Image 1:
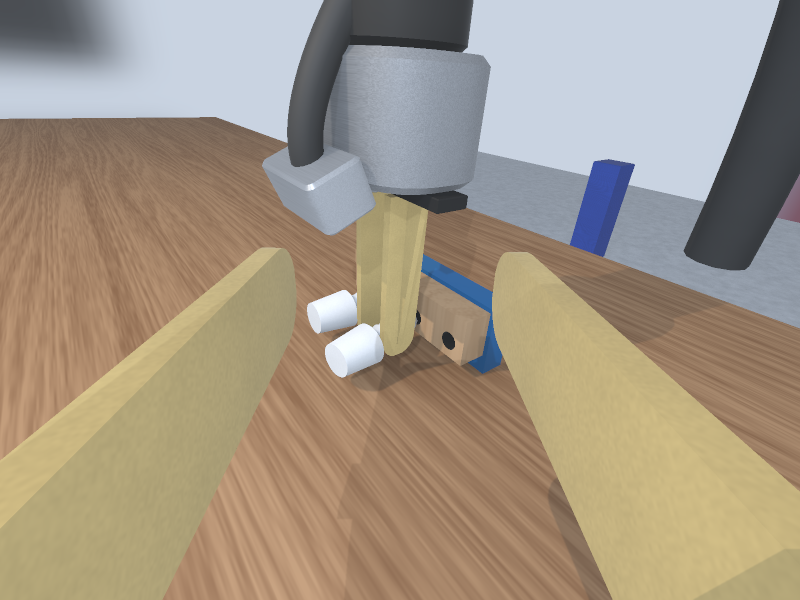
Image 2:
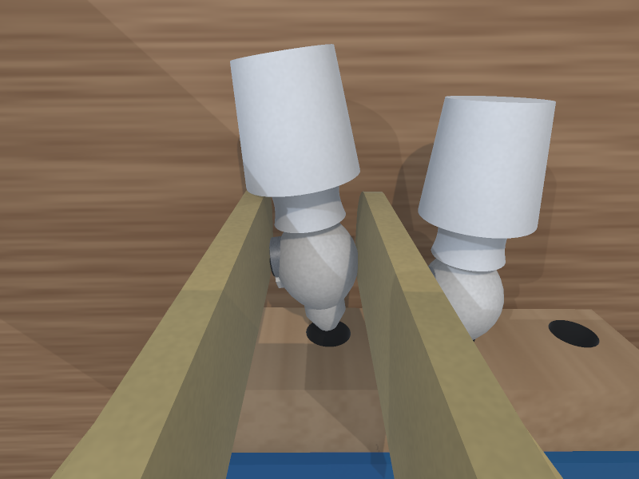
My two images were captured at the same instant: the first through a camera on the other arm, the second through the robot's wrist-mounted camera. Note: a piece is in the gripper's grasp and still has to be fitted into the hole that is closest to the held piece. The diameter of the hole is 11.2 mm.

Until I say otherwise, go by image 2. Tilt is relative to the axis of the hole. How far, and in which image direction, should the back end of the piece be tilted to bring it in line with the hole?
9.5° to the right
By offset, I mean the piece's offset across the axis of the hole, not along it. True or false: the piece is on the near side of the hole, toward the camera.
False
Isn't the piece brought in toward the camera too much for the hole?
No
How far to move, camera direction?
2.3 mm toward the camera.
